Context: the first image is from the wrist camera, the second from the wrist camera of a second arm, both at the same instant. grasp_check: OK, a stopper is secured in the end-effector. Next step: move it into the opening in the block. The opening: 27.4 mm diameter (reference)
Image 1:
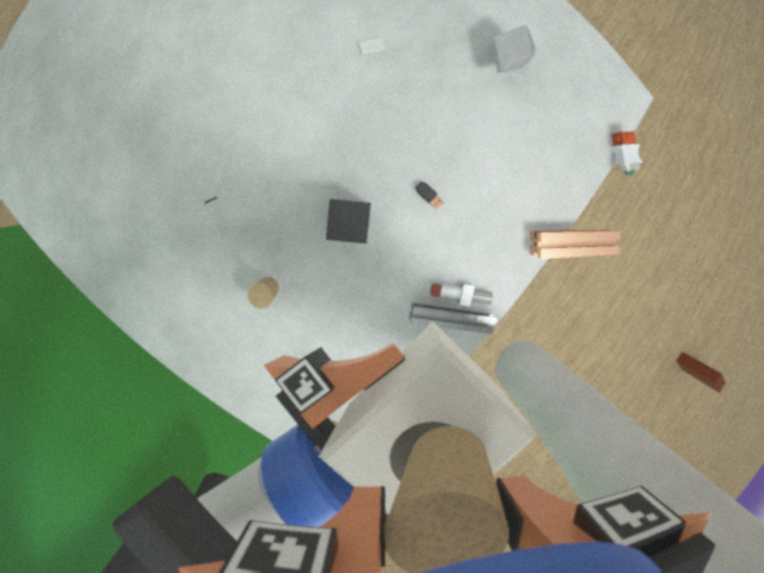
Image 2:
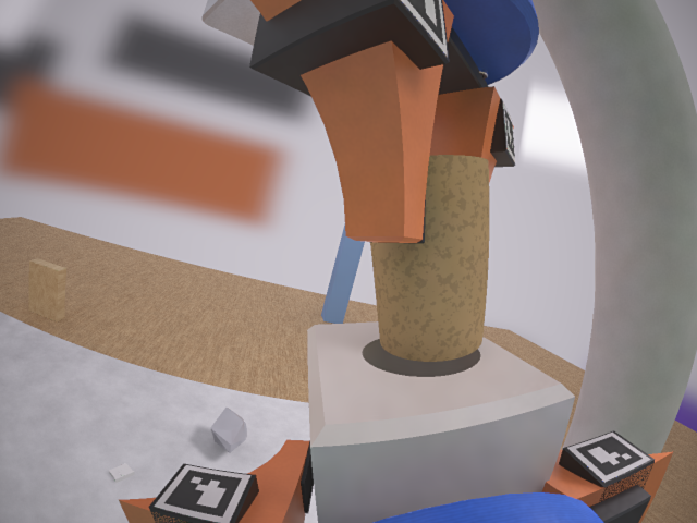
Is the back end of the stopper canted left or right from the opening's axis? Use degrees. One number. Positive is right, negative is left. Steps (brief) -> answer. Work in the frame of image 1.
Tip at [448, 460]
30 mm back along its center line: [446, 514]
If it were straight, that would be at [457, 514]
The difference has a component of 10.7 px left
At about 4.03 px/mm, that's 10.7 / 4.03 = 2.7 mm
Its back end leans asin(2.7 / 30) = 5° that way, so its tip points right
=> -5
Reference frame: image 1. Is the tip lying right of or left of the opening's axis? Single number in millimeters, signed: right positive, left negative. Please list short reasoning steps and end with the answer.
Tip at [448, 460], opening at [431, 458]
Gap along the axis ≈ 1.6 mm
Pushed straight in, it lands at [448, 458]
Its miss has a component of 17.2 px right
Scale that way ≈ 3.06 px/mm
Offset = 17.2 / 3.06 = 5.6 mm
=> 5.6
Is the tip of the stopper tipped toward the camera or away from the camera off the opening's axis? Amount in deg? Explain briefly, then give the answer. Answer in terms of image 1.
If it were straight, the stopper would be seen about 29° from end-on
It's seen about 28° from end-on
Its back end leans 29 - 28 = 1° toward the camera, so its tip points away from the camera
=> Away, 1 degree
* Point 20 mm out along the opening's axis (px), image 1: [433, 491]
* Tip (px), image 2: [431, 338]
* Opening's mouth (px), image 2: [421, 351]
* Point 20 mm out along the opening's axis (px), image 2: [424, 264]
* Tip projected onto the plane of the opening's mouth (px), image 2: [430, 344]
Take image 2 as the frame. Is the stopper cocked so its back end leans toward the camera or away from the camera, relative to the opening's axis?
Toward
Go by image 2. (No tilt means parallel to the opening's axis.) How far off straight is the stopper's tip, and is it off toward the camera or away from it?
5°, away from the camera
